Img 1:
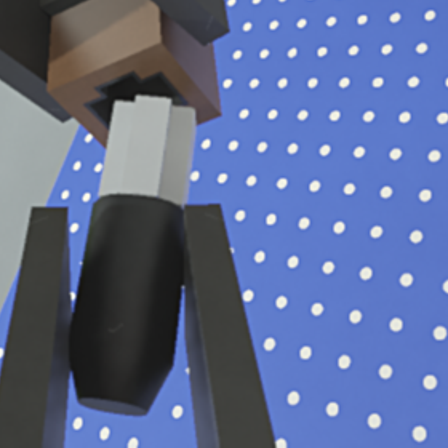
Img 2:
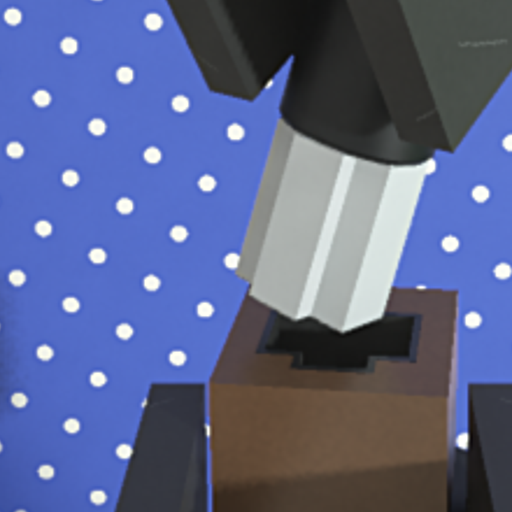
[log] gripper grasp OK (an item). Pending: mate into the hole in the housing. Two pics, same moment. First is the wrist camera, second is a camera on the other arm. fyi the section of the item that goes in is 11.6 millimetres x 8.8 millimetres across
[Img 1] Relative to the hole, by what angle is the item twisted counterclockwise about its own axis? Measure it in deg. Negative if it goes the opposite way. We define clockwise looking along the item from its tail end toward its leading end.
-27
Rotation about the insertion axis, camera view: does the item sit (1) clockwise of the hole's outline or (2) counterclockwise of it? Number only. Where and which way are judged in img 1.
1
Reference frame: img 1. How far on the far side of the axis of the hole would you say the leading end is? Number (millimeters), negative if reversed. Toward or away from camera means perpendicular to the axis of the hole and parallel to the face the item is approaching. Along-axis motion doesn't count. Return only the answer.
-0.9
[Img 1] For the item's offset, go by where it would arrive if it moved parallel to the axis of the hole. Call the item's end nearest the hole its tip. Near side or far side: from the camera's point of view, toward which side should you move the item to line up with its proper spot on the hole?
Far side
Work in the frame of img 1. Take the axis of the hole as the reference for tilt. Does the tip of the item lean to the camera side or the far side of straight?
It leans to the camera side, by 13°.
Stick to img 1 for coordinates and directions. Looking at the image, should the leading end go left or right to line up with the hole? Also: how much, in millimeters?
3.0 mm left
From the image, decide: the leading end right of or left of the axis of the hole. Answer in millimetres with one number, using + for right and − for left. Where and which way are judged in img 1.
+3.0
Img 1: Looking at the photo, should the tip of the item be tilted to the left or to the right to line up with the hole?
To the left.
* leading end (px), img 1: x=156, y=114
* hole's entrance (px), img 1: x=136, y=104
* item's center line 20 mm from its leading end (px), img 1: x=136, y=245
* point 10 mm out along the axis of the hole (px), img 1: x=137, y=157
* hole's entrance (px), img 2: x=341, y=333
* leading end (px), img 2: x=307, y=297
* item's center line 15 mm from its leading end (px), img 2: x=354, y=137
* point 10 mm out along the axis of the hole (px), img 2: x=340, y=226
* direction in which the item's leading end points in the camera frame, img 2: [-0.27, 0.95, 0.16]
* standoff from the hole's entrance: 2.9 mm
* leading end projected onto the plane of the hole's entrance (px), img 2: x=307, y=327
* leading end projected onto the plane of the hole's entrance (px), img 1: x=155, y=99
